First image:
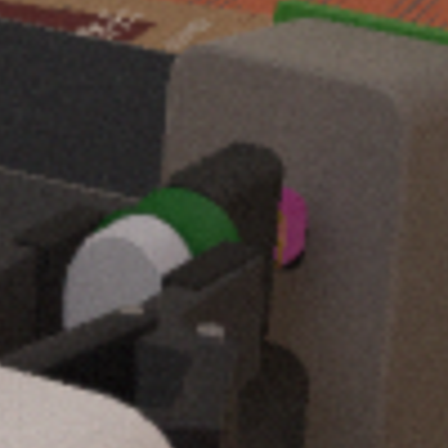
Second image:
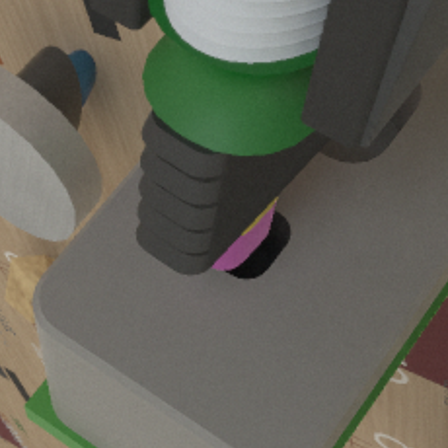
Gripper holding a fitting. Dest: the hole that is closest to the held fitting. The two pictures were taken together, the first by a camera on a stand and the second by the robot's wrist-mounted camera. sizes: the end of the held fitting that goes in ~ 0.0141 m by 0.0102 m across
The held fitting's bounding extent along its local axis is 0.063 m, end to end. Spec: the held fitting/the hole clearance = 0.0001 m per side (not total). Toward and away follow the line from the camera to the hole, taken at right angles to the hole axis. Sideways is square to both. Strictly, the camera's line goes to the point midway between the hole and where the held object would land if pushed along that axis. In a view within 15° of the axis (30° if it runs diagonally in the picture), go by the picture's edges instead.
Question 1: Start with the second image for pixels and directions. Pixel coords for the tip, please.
[227, 237]

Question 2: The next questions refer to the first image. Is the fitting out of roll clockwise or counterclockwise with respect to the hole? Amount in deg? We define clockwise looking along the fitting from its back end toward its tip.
Clockwise, 3°

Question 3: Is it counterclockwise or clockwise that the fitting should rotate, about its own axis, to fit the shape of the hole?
Counterclockwise

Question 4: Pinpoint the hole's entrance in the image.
[281, 233]

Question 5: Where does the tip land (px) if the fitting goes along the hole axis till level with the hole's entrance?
[294, 216]

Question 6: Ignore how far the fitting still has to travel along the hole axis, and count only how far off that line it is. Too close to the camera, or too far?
Too close.

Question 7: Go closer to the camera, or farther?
Farther.

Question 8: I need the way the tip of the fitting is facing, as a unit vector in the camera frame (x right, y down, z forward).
[0.55, -0.10, 0.83]

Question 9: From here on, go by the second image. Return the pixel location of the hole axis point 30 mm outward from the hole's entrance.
[273, 134]

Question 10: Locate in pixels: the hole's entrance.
[250, 240]

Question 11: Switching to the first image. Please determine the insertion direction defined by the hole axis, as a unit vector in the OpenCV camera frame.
[0.57, 0.00, 0.82]

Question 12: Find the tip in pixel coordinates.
[284, 220]

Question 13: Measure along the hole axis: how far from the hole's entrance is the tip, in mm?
4.0 mm

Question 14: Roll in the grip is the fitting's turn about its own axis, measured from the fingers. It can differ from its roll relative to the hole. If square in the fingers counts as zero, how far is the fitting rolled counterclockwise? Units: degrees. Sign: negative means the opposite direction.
-3

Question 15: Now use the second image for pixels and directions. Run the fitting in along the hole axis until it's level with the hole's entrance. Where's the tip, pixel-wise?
[225, 249]

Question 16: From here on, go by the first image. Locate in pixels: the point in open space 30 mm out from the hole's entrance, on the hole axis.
[202, 261]

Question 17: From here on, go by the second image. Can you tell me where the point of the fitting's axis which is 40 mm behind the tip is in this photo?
[261, 57]

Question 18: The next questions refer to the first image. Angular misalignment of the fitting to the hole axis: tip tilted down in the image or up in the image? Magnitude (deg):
Up, 6°

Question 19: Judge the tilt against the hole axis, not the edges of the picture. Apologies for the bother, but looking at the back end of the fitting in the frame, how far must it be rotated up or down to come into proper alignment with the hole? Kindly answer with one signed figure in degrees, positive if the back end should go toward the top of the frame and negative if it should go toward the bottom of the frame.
+6°

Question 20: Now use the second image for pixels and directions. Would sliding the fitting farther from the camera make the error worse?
No

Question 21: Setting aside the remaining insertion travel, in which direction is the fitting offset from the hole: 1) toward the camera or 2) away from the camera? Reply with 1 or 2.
1

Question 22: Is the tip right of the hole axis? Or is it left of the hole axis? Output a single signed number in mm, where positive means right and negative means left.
-3.8

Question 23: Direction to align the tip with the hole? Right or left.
Right
